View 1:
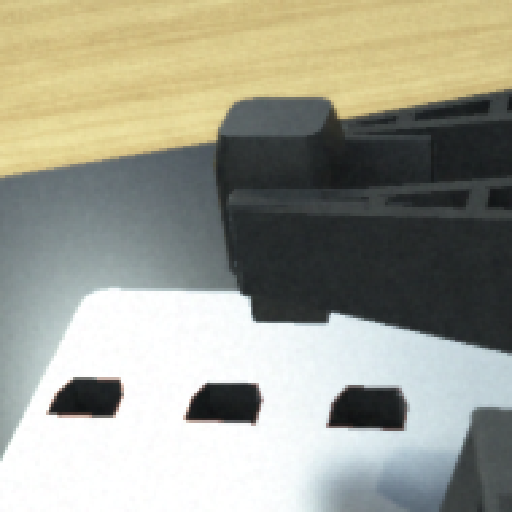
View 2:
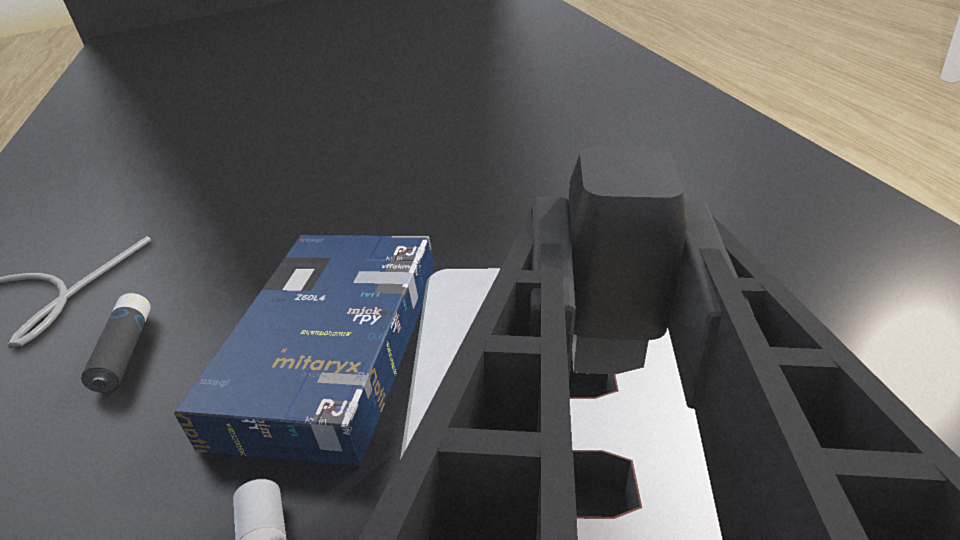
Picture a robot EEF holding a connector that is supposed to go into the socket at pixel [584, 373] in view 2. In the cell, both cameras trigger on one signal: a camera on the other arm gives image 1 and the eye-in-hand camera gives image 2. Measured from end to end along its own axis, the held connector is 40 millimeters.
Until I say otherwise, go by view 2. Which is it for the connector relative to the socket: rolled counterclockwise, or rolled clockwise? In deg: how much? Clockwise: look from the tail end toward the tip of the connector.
Clockwise, 3 degrees

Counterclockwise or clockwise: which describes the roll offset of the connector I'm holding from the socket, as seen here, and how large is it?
Clockwise, 3°.

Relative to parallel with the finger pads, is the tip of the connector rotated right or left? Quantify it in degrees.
0 degrees

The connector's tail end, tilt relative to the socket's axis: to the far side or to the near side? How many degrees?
Far side, 2 degrees

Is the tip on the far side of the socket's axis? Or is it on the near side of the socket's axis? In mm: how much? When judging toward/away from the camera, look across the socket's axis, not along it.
Near side, 17.1 mm

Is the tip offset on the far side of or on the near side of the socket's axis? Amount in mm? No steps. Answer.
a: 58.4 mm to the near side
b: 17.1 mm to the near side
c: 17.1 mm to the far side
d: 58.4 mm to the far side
b

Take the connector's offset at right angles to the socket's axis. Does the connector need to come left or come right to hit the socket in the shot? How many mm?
Left, 4.0 mm

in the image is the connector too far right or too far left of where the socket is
too far right
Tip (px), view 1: (297, 305)
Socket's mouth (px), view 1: (225, 402)
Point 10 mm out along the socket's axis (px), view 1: (220, 364)
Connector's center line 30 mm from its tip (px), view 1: (281, 166)
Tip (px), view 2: (606, 348)
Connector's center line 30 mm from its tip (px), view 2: (622, 219)
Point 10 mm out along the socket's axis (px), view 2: (587, 343)
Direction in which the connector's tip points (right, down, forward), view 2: [0.02, 0.82, 0.57]
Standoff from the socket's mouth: 24.9 mm
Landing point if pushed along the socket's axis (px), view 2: (595, 429)
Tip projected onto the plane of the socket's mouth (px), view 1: (305, 403)

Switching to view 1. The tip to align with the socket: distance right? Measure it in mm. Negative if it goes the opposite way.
-17.1

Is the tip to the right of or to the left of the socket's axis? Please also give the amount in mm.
Right, 17.1 mm
